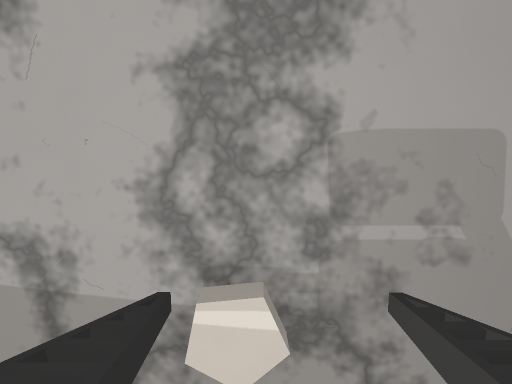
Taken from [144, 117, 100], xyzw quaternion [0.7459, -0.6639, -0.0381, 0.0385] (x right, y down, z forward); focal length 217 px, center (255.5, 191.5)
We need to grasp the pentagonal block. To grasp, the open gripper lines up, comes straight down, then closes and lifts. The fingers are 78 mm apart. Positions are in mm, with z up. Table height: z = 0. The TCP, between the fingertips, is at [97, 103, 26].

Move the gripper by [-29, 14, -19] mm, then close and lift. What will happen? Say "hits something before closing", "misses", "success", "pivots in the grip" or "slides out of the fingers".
success

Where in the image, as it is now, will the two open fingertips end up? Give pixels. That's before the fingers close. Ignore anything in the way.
[153, 330] and [321, 331]

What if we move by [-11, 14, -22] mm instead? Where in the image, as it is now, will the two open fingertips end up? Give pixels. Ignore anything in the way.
[157, 291] and [325, 292]

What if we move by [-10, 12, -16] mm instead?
[156, 297] and [334, 297]

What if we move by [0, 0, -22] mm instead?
[190, 272] and [359, 272]

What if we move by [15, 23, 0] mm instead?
[107, 254] and [329, 254]
